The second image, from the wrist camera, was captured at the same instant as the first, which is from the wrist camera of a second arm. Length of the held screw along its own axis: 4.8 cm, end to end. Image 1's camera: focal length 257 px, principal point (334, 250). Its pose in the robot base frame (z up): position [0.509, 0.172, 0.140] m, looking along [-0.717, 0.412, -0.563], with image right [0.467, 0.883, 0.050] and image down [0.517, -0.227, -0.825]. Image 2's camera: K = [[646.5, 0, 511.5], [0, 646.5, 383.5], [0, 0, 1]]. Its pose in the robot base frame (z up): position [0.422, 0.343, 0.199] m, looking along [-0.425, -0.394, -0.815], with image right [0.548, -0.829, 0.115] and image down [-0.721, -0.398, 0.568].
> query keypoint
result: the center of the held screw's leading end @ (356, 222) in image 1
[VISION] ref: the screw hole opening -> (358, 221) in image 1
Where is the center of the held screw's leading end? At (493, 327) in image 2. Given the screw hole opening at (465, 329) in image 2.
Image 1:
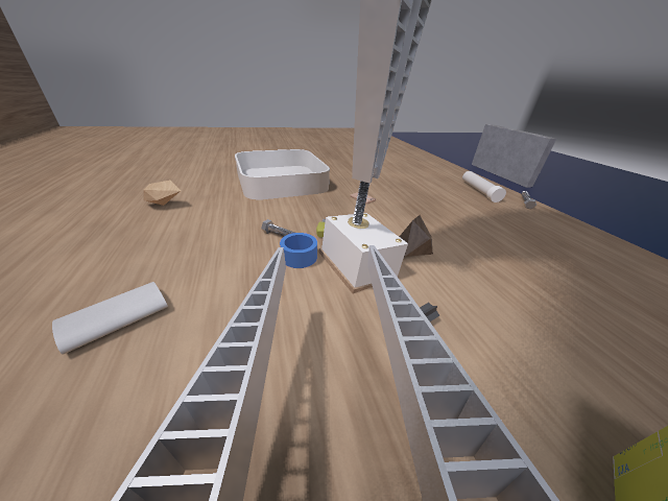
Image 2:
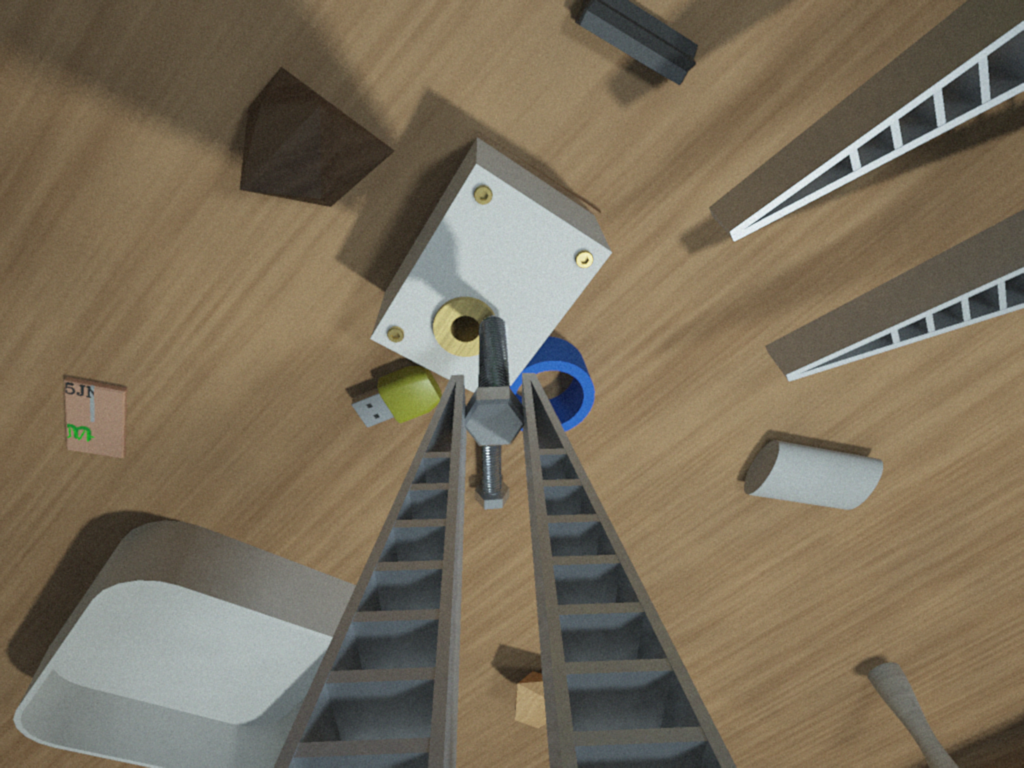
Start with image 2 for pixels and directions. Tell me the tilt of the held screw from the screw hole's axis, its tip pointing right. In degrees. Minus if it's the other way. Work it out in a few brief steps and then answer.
Tip at (493, 327)
30 mm back along its center line: (493, 383)
If it were straight, that would be at (495, 383)
The difference has a component of 1.2 px left
At about 4.09 px/mm, that's 1.2 / 4.09 = 0.3 mm
Its back end leans asin(0.3 / 30) = 1° that way, so its tip points right
=> 1
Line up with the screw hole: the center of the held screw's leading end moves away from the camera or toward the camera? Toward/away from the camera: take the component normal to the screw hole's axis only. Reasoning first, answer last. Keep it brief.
Image 2: tip at (493, 327), screw hole at (465, 329)
Image 1: tip at (356, 222), screw hole at (358, 221)
Let g be the gap along the axis, d the offset away from image 2's camera, and s the offset to the right in image 2
s ≈ 8.0 mm
In image 2 it looks -0.9 mm out along the axis: 0.46 g + 0.89 d - 0.04 s = -0.9
In image 1 it looks -1.5 mm out along the axis: 0.91 g + 0.15 d - 0.38 s = -1.5
Solving: g = 2.0 mm, d = -1.7 mm
=> away
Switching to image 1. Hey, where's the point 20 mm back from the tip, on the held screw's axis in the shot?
(361, 200)
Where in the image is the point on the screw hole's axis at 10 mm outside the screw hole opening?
(360, 210)
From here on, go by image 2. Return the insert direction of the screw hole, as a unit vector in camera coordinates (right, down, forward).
[-0.04, -0.53, 0.85]
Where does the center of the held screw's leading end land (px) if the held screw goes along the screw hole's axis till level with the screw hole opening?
(493, 324)
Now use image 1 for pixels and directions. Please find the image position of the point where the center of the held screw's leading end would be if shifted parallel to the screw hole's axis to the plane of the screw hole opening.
(356, 225)
